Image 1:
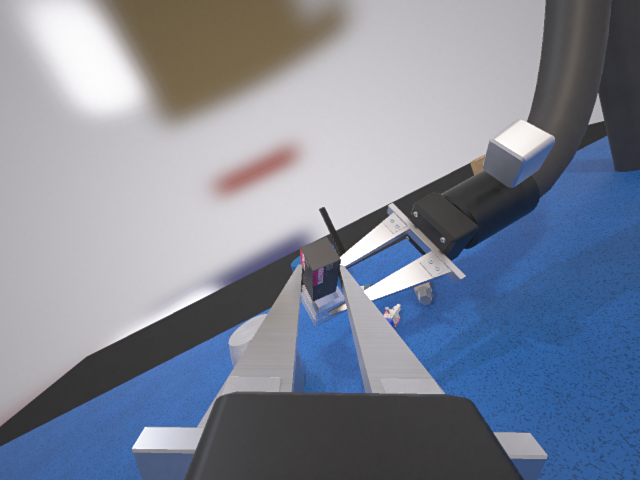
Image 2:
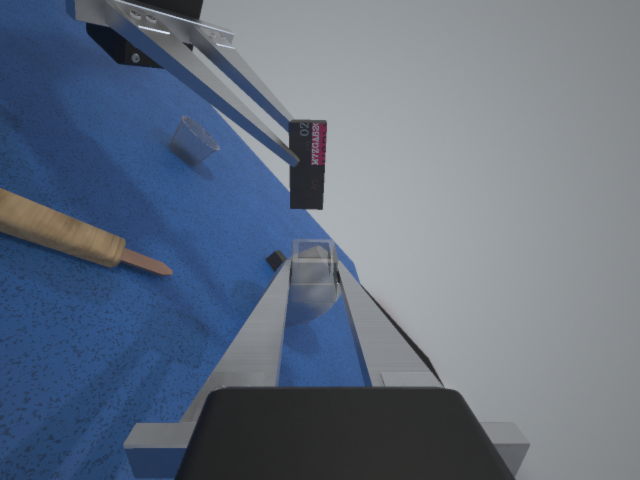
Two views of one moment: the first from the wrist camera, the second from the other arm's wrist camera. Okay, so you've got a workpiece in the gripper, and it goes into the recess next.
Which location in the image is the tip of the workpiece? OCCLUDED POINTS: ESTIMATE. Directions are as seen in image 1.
[318, 286]

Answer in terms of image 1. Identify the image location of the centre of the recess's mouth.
[323, 292]

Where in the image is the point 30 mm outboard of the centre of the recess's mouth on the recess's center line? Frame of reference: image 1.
[324, 276]

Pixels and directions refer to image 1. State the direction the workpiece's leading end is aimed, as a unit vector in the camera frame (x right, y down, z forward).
[0.02, 0.59, 0.81]

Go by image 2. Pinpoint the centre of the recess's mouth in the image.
[314, 249]

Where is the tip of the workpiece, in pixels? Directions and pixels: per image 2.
[307, 203]

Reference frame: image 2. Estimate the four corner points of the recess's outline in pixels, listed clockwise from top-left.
[298, 242], [328, 242], [331, 258], [297, 258]

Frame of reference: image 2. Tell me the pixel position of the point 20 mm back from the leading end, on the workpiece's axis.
[307, 171]

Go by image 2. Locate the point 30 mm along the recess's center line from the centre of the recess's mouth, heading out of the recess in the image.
[315, 207]

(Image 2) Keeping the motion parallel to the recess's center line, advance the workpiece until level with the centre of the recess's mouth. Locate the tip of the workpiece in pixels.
[306, 244]

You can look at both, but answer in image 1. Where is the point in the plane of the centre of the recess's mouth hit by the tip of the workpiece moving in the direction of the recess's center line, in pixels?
[318, 300]

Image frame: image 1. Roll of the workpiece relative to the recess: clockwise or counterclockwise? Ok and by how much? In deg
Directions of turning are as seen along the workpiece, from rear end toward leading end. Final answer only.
clockwise, 3.0°

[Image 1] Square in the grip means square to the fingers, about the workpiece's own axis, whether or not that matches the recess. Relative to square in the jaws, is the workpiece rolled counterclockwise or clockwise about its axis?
counterclockwise

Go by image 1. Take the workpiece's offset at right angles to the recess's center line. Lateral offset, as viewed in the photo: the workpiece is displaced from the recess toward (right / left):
Left

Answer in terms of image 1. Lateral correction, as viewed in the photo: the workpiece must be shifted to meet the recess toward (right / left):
Right

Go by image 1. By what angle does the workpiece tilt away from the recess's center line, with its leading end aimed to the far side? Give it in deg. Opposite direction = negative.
0.0

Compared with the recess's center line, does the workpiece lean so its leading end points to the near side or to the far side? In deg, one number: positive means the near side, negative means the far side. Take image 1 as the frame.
0.0

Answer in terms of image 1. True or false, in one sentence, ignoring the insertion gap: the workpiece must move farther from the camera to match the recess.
True, it must move farther from the camera.

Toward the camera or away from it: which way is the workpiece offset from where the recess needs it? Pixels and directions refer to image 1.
Toward
